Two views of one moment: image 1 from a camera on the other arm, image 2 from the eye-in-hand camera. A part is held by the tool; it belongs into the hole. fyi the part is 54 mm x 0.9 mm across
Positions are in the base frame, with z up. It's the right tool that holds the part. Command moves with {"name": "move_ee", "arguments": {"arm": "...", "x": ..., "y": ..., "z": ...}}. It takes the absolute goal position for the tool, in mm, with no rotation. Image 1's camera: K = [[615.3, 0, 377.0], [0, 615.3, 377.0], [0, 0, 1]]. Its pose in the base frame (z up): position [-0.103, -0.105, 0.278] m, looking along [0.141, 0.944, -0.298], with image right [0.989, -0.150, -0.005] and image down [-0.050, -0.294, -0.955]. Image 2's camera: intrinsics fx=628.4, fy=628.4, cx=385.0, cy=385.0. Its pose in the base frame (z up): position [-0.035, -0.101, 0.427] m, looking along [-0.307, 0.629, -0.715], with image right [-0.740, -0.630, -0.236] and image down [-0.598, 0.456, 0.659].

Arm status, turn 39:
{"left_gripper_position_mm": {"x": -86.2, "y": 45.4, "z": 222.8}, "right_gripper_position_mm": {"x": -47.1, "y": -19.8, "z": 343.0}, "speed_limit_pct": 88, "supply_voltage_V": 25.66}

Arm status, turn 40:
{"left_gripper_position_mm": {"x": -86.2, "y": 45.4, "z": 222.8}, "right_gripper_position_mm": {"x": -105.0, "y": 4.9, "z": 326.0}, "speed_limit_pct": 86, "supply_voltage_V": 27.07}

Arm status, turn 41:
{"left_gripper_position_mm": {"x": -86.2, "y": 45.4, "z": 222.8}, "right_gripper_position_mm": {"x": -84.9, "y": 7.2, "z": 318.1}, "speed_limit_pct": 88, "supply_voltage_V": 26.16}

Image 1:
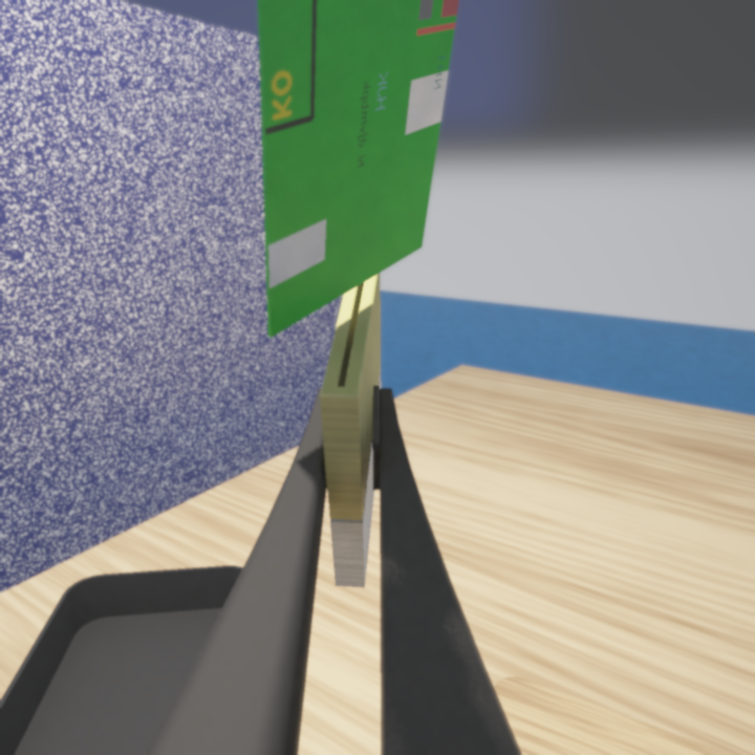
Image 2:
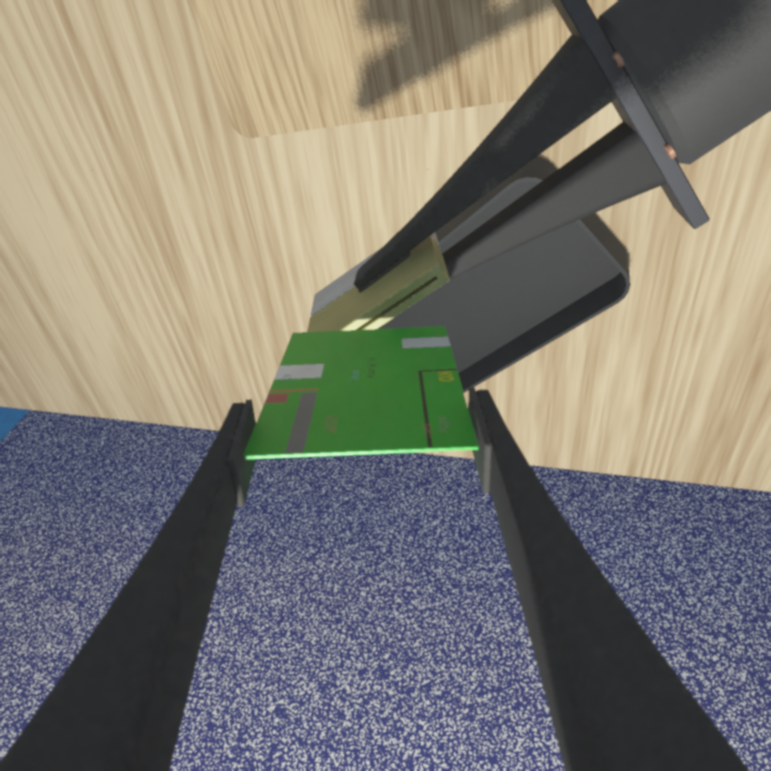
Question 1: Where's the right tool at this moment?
{"x": -84.9, "y": 7.2, "z": 318.1}

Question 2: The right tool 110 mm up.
{"name": "move_ee", "arguments": {"arm": "right", "x": -84.9, "y": 7.2, "z": 428.1}}

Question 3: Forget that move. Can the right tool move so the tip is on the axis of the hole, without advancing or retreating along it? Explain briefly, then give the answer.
Now at {"x": -84.9, "y": 7.2, "z": 318.1}
Move by {"x": -0.3, "y": -2.3, "z": -0.8}
x: -84.9 - 0.3 = -85.2
y: 7.2 - 2.3 = 4.9
z: 318.1 - 0.8 = 317.3
So: {"name": "move_ee", "arguments": {"arm": "right", "x": -85.2, "y": 4.9, "z": 317.3}}
